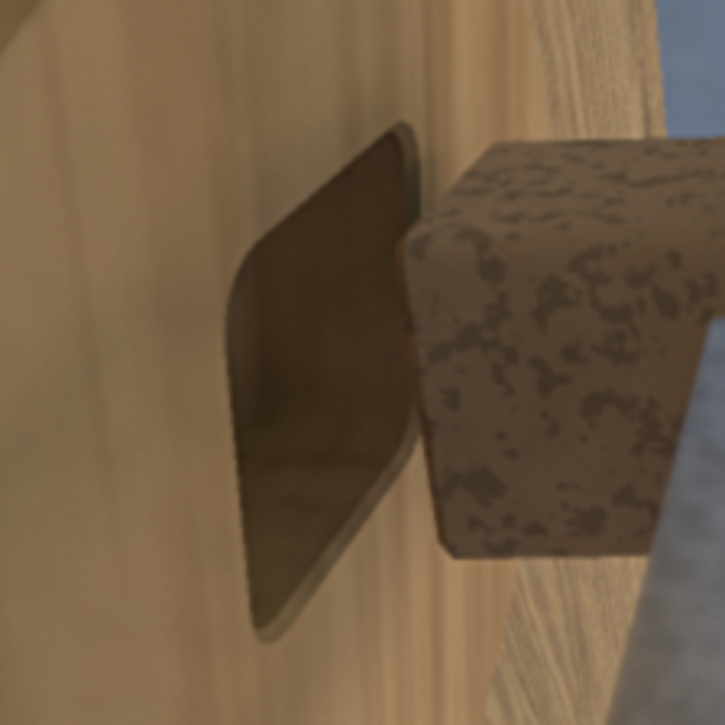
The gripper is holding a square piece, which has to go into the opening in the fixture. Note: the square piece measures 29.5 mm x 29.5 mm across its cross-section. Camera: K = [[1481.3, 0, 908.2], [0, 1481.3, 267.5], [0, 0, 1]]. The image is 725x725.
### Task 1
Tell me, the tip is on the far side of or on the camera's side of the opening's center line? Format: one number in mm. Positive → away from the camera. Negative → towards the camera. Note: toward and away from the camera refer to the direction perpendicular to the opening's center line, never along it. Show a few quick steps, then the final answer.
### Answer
Tip at [465, 339], opening at [342, 370]
Gap along the axis ≈ 7.5 mm
Pushed straight in, it lands at [382, 327]
Its miss has a component of 31.3 px away from the camera
Scale that way ≈ 4.42 px/mm
Offset = 31.3 / 4.42 = 7.1 mm
=> 7.1
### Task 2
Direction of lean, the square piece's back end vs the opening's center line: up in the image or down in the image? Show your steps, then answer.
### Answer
Tip at [465, 339]
10 mm back along its center line: [577, 337]
If it were straight, that would be at [575, 356]
The difference has a component of 18.9 px up in the image
At about 11.3 px/mm, that's 18.9 / 11.3 = 1.7 mm
Its back end leans asin(1.7 / 10) = 10° that way, so its tip points down in the image
=> up
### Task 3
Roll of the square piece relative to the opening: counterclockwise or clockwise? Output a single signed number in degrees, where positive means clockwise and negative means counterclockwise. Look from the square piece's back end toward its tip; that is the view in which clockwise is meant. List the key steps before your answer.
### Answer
Across its tip, its midline runs from [444, 194] to [484, 474]
Matched to the opening, that would run from [440, 199] to [487, 467]
So it's rolled about 5° clockwise
=> 5
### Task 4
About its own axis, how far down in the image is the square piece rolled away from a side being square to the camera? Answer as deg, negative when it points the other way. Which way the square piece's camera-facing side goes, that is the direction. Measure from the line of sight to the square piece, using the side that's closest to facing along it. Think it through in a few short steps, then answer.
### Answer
Across its tip, its midline runs from [444, 194] to [484, 474]
Square to the camera, that would run from [463, 188] to [466, 492]
So it's rolled about 23° down in the image
=> 23
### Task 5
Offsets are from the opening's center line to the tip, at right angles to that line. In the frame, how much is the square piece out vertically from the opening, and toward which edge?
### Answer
4.2 mm, toward the top edge
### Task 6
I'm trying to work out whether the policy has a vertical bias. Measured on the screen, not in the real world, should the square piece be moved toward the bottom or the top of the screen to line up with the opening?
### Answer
Bottom
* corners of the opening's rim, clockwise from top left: [226, 281], [414, 117], [423, 432], [261, 656]
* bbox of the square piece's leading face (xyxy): [392, 150, 520, 552]
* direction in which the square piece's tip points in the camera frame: [-1.00, 0.02, 0.01]
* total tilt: 10°
